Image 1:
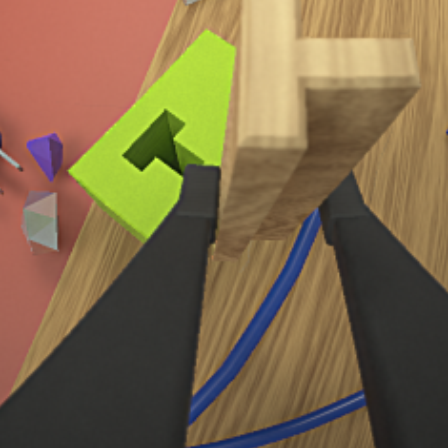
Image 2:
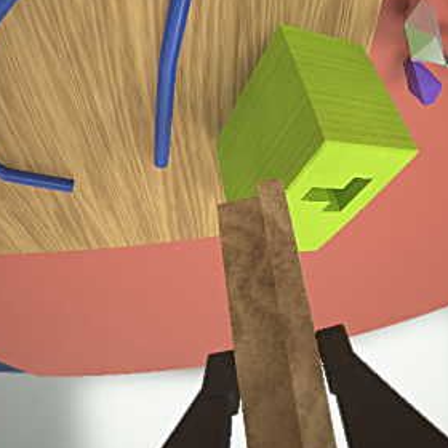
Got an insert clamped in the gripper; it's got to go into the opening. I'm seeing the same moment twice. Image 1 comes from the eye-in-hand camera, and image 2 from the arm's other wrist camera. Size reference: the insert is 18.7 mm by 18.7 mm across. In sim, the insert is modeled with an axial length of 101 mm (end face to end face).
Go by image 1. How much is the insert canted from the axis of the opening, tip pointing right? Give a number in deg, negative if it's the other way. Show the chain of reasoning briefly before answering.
Tip at (249, 229)
50 mm back along its center line: (273, 185)
If it were straight, that would be at (261, 183)
The difference has a component of 11.6 px right
At about 5.49 px/mm, that's 11.6 / 5.49 = 2.1 mm
Its back end leans asin(2.1 / 50) = 2° that way, so its tip points left
Final answer: -2

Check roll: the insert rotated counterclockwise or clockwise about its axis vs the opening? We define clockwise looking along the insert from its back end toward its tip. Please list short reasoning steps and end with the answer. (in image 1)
Across its tip, its midline runs from (217, 228) to (281, 230)
Matched to the opening, that would run from (223, 212) to (275, 246)
So it's rolled about 34° counterclockwise
Final answer: Counterclockwise

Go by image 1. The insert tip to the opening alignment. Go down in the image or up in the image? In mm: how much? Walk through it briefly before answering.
Tip at (249, 229), opening at (169, 151)
Gap along the axis ≈ 7.9 mm
Pushed straight in, it lands at (247, 234)
Its miss has a component of 84.1 px down in the image
Scale that way ≈ 3.18 px/mm
Offset = 84.1 / 3.18 = 26.4 mm
Final answer: 26.4 mm up
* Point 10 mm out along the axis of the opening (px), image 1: (166, 140)
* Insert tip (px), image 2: (252, 200)
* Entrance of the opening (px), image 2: (332, 195)
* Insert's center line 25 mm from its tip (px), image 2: (266, 286)
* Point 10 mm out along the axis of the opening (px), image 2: (340, 221)
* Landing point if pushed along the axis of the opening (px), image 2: (246, 177)
